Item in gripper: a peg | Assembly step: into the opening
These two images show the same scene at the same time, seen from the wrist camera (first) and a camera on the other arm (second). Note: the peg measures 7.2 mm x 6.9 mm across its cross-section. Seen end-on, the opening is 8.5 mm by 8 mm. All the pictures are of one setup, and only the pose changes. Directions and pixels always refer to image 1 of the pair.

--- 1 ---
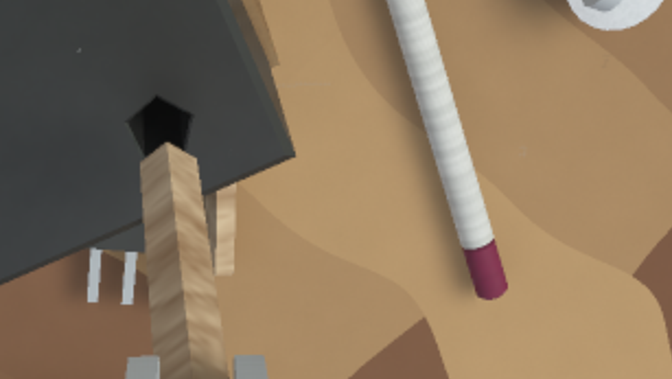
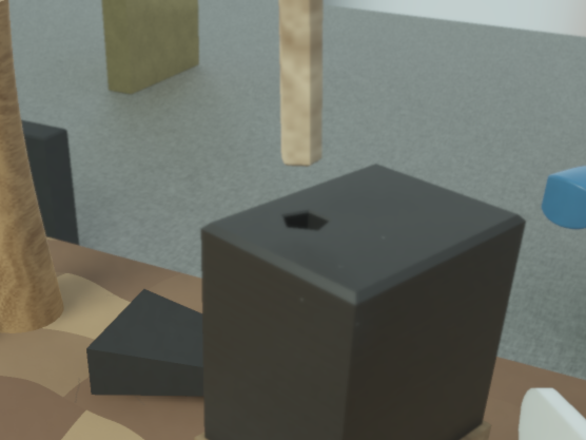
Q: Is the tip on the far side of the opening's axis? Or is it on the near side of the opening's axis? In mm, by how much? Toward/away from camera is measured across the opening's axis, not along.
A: far side, 1.7 mm
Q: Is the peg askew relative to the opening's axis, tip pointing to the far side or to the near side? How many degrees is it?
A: near side, 5 degrees
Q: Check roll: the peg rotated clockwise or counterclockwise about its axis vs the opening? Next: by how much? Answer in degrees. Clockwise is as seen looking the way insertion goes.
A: clockwise, 3 degrees
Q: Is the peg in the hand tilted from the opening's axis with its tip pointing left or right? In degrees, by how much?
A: left, 1 degree
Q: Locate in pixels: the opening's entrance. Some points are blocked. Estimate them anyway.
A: (160, 129)
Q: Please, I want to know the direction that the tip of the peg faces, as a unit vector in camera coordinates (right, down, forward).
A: [-0.07, -0.52, 0.85]

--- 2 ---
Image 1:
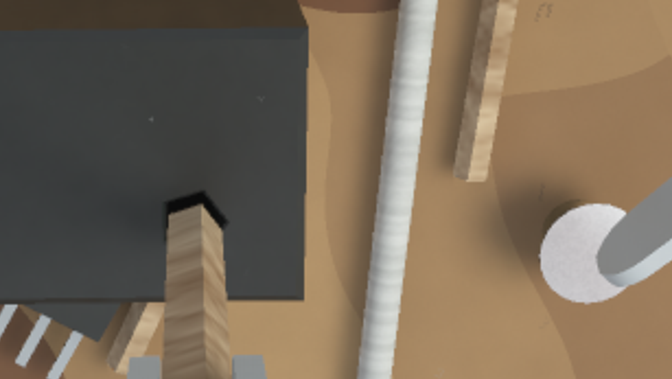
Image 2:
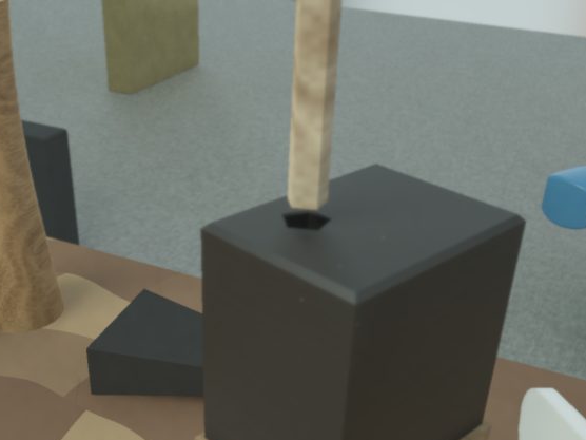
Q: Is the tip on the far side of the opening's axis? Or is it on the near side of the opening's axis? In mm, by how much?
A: 0.0 mm
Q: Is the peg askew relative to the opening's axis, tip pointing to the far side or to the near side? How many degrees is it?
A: 0 degrees
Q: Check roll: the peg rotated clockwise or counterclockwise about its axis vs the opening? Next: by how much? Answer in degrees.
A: 0 degrees
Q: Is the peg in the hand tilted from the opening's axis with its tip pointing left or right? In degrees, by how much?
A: 0 degrees
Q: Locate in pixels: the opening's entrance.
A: (192, 222)
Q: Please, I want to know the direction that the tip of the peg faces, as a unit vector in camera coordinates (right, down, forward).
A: [-0.01, -0.38, 0.93]

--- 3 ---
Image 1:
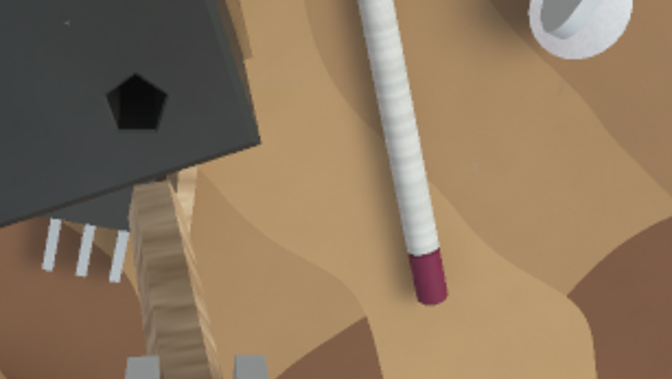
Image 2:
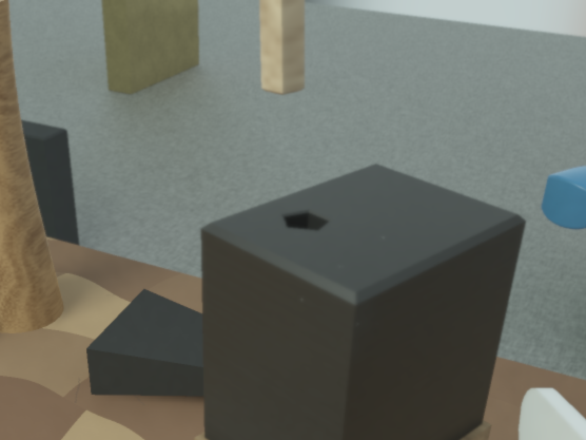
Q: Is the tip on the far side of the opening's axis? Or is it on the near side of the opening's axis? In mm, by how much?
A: far side, 6.1 mm
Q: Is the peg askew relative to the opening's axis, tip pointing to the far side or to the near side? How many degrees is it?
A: far side, 1 degree
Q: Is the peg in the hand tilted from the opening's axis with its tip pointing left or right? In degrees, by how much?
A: left, 4 degrees
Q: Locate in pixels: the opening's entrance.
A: (136, 105)
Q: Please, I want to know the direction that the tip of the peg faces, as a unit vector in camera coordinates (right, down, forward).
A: [-0.10, -0.44, 0.89]
